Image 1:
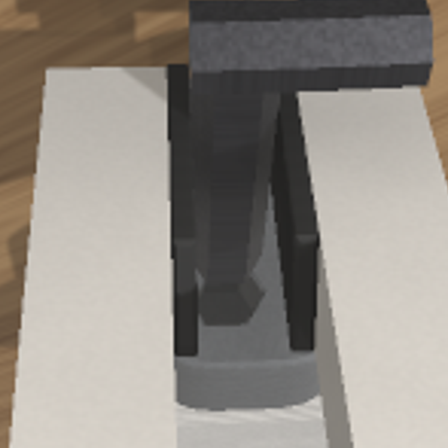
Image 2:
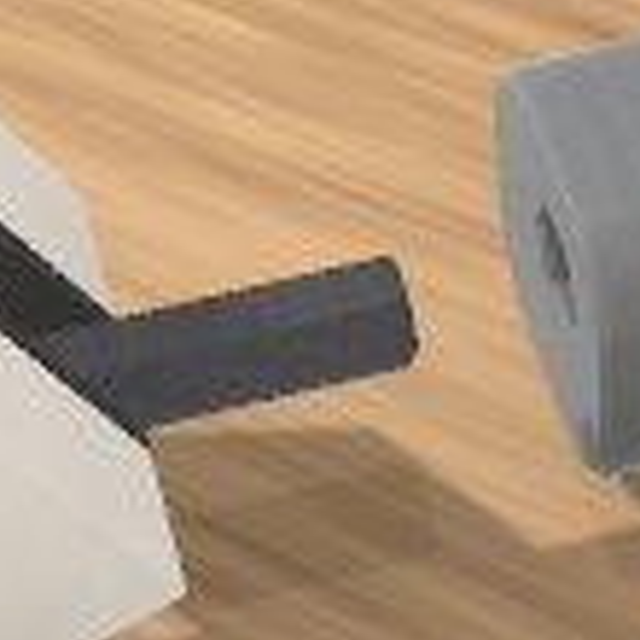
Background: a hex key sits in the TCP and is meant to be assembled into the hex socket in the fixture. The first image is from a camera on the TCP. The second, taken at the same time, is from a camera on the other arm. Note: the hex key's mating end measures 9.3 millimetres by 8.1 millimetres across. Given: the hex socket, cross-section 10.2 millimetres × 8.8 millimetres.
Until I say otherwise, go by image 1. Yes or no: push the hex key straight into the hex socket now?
Yes. It's lined up and straight, so guide it straight in.
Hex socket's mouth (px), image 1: (223, 291)
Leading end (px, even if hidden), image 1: (224, 256)
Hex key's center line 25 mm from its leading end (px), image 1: (230, 170)
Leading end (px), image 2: (405, 309)
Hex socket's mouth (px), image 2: (556, 271)
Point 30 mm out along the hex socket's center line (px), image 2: (174, 362)
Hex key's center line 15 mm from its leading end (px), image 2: (213, 355)
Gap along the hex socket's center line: 12.0 mm
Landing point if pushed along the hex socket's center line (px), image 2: (557, 273)
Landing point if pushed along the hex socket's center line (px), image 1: (222, 291)
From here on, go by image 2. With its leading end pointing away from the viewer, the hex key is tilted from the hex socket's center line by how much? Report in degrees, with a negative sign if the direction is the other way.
0
